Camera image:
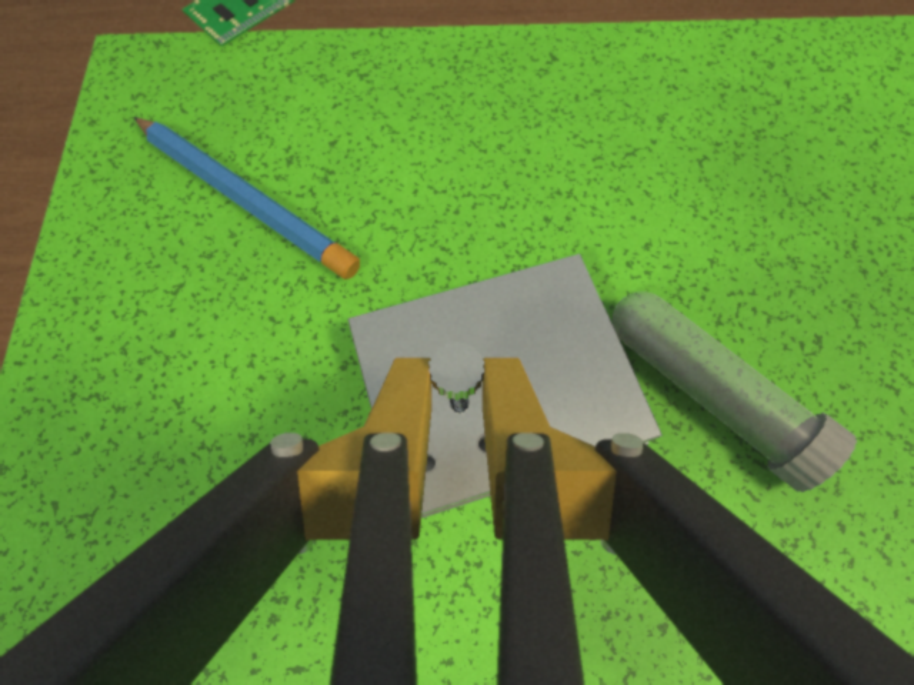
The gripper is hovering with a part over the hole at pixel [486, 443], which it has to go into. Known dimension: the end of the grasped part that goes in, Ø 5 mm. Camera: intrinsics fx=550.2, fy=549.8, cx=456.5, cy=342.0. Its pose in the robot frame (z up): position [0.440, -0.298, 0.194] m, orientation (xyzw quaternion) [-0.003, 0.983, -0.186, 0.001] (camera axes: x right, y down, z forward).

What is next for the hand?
Tilt the part's top 5° down in the image, pivoting on its tip. Shift the part 8.9 mm right and 2.3 mm down in the image. Then push it straight in.
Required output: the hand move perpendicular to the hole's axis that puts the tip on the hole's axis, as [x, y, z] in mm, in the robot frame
[-8.9, 2.3, 0.0]
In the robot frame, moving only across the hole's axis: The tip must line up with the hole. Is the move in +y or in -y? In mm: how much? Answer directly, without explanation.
2.3 mm +y
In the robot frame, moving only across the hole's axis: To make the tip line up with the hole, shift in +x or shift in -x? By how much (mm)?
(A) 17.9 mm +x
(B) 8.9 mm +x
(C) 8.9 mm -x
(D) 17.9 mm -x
C
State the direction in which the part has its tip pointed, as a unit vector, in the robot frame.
[-0.03, 0.08, -1.00]
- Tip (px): (459, 404)
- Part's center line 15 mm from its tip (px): (457, 382)
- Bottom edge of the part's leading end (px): (459, 413)
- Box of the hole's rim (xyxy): [478, 434, 495, 451]
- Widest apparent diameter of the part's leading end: 19 px
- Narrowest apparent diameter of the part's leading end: 18 px
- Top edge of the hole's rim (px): (486, 434)
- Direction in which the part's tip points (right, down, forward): [0.03, 0.44, 0.90]
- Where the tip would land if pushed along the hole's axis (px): (459, 436)
